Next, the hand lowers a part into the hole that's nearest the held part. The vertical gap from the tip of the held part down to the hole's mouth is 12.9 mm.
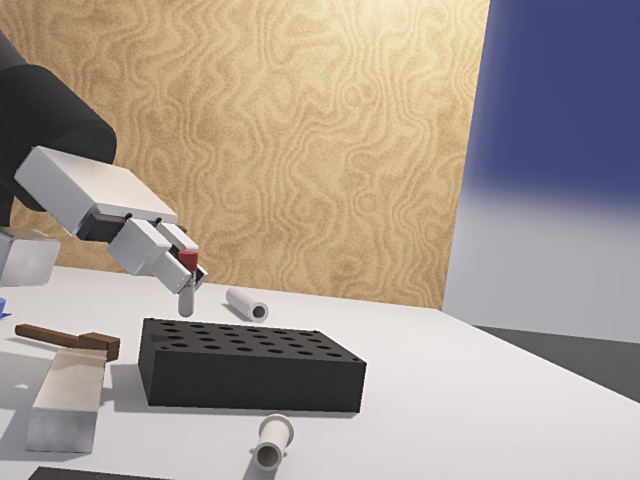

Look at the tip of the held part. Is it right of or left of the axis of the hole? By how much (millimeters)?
4.6 mm right
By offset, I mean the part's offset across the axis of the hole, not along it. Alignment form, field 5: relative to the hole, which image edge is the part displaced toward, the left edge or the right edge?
Right edge
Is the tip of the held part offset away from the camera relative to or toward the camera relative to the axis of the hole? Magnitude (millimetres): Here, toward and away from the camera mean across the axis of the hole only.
Unclear from this view: somewhere between 7.0 mm toward and 6.0 mm away. A closer look or another angle would help.
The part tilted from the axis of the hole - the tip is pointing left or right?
Right
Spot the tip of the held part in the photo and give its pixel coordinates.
x=185, y=317
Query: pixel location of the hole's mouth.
x=175, y=337
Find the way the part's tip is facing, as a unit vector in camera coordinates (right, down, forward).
[-0.07, 0.99, 0.13]
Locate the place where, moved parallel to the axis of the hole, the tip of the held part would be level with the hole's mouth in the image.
x=182, y=337
